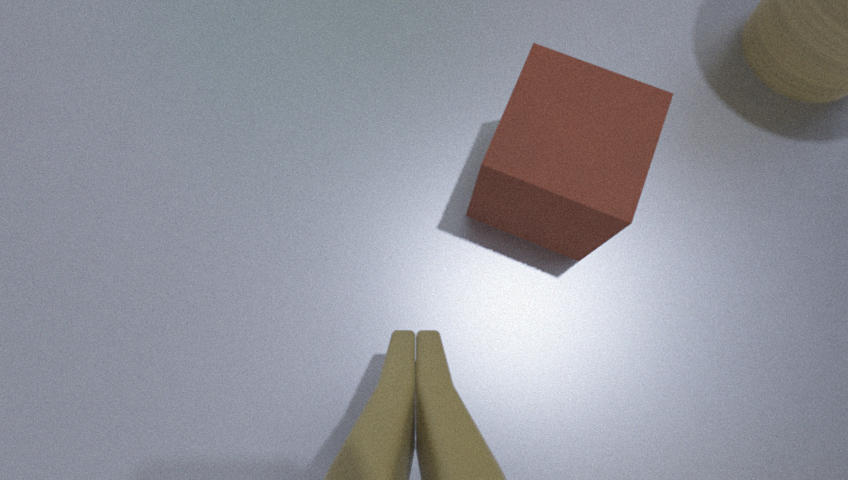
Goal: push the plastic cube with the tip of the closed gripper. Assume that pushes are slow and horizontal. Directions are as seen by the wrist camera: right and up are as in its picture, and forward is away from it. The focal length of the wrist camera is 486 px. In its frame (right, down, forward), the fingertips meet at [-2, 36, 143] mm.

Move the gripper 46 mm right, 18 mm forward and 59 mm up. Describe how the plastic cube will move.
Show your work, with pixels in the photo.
The push goes from [415, 363] to [554, 172].
In the photo, it goes mostly up.
The center of mass is at [558, 161].
The push's line passes through the center of mass.
Pushing up, through the center of mass, slides it with almost no turn.
Answer: It slides along with almost no turn.

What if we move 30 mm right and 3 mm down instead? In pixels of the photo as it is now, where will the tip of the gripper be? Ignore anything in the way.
[516, 373]
